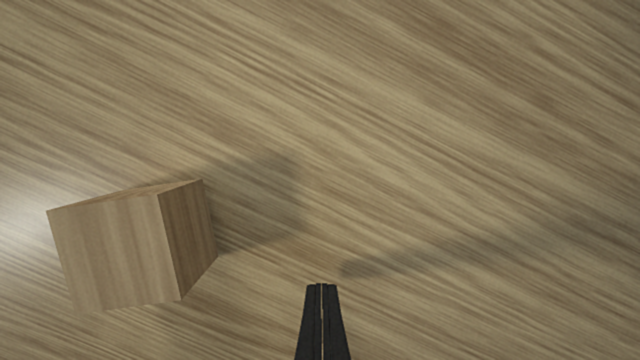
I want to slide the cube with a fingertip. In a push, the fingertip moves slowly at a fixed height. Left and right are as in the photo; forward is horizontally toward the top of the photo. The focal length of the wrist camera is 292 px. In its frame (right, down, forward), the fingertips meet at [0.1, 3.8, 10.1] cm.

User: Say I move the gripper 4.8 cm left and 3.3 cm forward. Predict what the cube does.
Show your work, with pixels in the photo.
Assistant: The push goes from [321, 291] to [174, 196].
In the photo, it goes mostly left.
The center of mass is at [147, 237]. Projected to the push's height, it's at [155, 232].
The push's line passes above the center of mass.
Pushing left, above the center of mass, turns it counterclockwise.
Answer: It slides, and turns counterclockwise by about 25° (seen from above).
